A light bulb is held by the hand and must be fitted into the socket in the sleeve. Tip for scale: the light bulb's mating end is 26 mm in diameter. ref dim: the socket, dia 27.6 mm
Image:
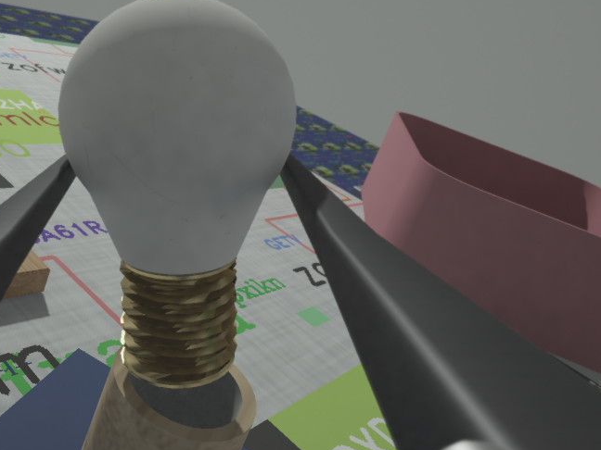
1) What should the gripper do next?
Swing the light bulb's upper end 19° right, pivoting on its leading end. Move the light bulb 3.5 mm right and 2.1 mm away from the camera. Then guide it straight in.
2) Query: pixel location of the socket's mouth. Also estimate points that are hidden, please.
(185, 381)
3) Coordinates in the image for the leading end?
(179, 357)
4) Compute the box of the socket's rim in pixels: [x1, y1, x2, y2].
[128, 341, 242, 428]
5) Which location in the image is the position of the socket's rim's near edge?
(171, 420)
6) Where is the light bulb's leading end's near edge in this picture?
(165, 388)
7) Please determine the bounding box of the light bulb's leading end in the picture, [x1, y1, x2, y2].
[126, 329, 231, 389]
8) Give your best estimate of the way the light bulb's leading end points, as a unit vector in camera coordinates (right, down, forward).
[0.00, 0.98, 0.20]
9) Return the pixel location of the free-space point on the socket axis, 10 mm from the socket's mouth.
(200, 346)
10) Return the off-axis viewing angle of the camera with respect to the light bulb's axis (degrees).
58°
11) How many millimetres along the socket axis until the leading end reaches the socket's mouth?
6.6 mm
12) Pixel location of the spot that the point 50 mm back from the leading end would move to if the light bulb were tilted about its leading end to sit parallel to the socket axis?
(257, 157)
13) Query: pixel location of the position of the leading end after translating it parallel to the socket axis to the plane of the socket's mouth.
(169, 380)
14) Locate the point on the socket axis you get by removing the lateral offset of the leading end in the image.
(195, 358)
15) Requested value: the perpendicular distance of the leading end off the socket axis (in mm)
4.1 mm
